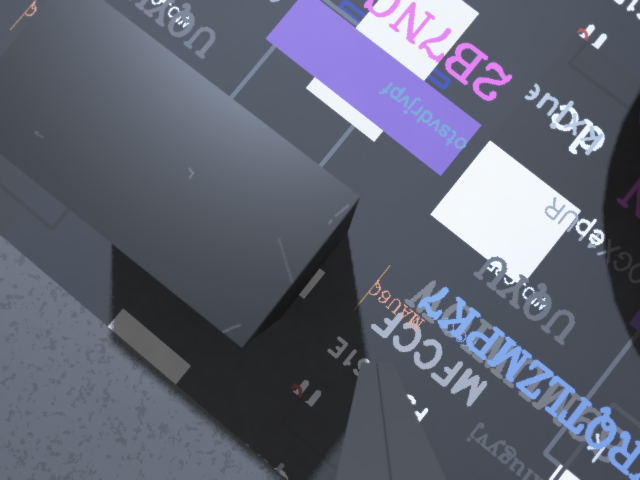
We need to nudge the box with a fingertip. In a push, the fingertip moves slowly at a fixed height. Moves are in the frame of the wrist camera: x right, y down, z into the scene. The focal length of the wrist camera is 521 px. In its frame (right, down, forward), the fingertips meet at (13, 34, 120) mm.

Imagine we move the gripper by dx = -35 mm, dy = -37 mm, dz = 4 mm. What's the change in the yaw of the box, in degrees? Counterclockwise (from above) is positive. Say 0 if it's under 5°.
0

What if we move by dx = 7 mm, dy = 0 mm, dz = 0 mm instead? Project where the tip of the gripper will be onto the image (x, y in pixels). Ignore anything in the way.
(403, 389)
